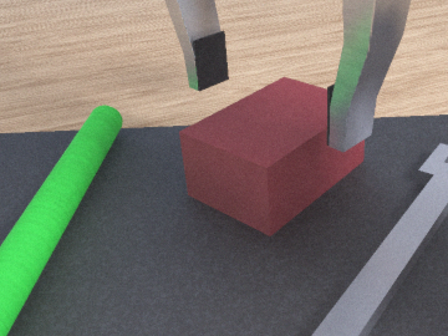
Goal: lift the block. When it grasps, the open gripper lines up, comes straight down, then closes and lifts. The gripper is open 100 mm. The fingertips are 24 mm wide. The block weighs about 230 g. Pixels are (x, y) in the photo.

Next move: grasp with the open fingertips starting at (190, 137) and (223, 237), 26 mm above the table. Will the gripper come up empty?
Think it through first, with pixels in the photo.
Way in: clear.
The fingers overlap it by 17 mm from their tips.
They meet a corner or a slope.
That's too steep for friction to hold.
Answer: Yes
